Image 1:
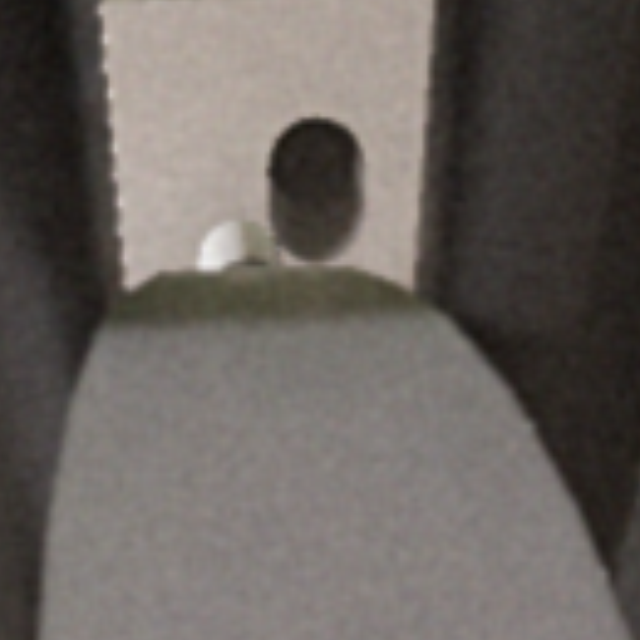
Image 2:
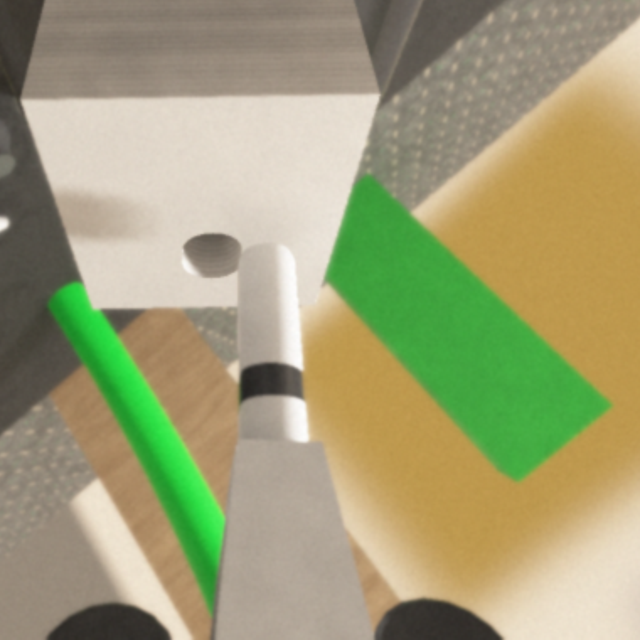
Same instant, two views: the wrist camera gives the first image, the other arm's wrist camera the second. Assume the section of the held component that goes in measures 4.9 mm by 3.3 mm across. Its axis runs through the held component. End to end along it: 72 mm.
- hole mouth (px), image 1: [317, 191]
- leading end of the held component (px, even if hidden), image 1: [241, 281]
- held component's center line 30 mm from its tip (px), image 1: [277, 557]
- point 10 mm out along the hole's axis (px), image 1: [325, 250]
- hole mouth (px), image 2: [212, 256]
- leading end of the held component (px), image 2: [264, 262]
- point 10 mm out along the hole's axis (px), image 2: [216, 402]
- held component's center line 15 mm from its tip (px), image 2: [275, 535]
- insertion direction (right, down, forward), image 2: [-0.01, -0.82, 0.58]
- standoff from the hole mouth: 2 mm
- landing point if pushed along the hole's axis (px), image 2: [262, 231]
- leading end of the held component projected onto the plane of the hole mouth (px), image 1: [242, 267]
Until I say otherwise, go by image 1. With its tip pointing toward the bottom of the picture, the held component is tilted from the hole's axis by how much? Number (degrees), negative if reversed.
1
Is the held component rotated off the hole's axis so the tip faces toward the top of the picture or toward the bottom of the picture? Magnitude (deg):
down, 1°
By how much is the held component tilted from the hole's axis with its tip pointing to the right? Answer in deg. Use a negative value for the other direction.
-2
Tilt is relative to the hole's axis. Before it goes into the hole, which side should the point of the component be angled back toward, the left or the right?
It should be angled back toward the right.
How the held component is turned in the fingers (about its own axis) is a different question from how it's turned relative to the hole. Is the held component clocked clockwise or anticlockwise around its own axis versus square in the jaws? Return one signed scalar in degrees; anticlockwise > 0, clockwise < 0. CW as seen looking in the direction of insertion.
0
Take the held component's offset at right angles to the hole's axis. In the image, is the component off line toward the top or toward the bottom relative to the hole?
Toward the bottom
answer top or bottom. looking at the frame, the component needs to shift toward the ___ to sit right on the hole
top
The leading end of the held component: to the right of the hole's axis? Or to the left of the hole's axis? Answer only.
left
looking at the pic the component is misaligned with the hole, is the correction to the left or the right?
to the right
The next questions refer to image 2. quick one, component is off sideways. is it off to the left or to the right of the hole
to the right
